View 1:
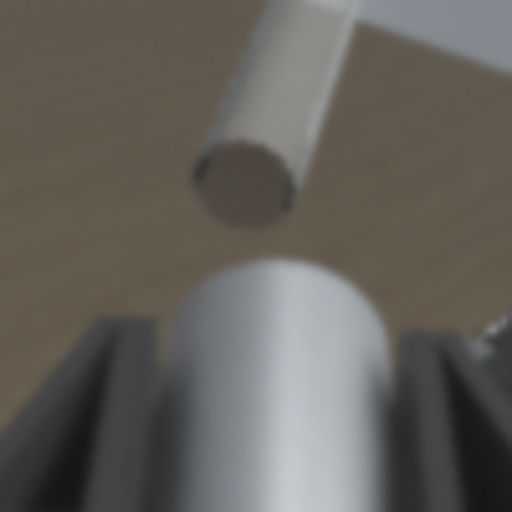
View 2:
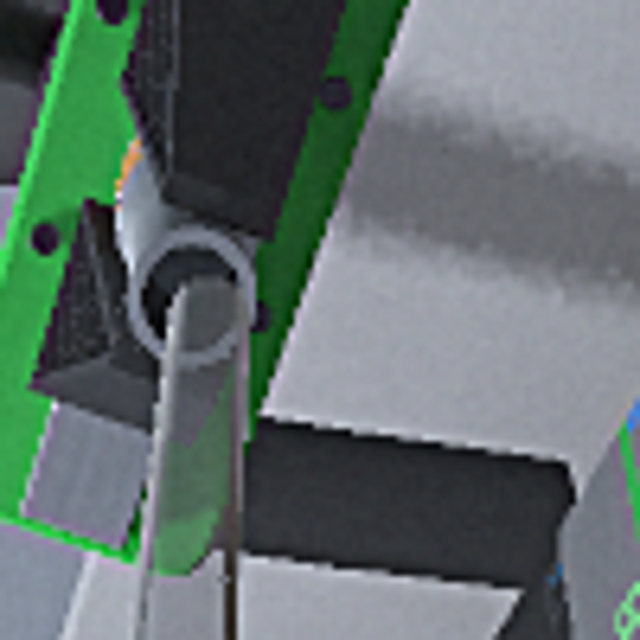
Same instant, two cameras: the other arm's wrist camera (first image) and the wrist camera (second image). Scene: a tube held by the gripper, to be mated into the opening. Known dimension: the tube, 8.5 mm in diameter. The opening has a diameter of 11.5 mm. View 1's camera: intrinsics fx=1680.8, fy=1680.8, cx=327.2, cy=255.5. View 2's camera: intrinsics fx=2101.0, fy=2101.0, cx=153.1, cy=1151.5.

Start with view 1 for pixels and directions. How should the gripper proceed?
Swing the tube's rear end 9° left, pivoting on its leading end. Shift the tube 2.9 mm right. Then guide it straight in.
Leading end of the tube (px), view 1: (243, 186)
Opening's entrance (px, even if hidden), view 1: (275, 354)
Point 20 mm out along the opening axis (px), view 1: (279, 202)
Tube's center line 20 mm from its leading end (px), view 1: (286, 78)
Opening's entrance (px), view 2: (191, 298)
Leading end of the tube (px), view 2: (209, 318)
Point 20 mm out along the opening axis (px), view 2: (193, 336)
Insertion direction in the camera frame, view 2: [0.01, -0.54, 0.84]
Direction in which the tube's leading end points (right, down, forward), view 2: [0.05, -0.66, 0.75]
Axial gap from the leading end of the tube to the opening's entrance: 23.5 mm
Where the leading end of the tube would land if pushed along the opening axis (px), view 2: (206, 275)
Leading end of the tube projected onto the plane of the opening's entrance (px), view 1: (232, 361)
